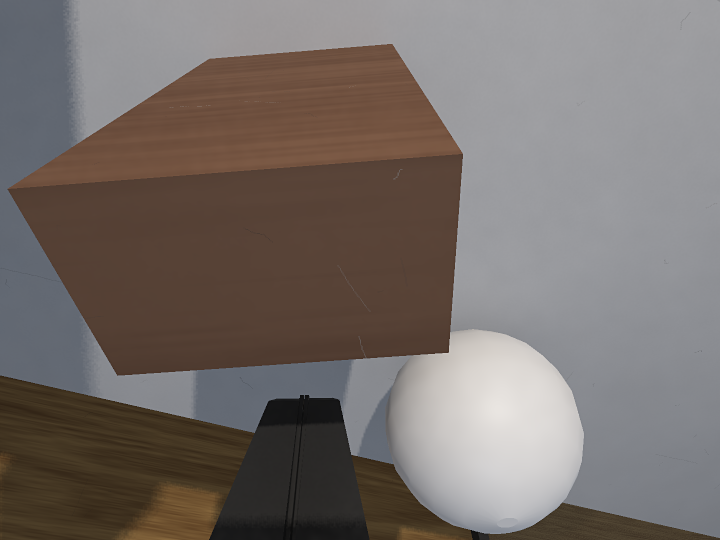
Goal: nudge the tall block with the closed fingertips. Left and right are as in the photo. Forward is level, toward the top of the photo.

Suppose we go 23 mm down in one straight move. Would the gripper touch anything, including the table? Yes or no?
No
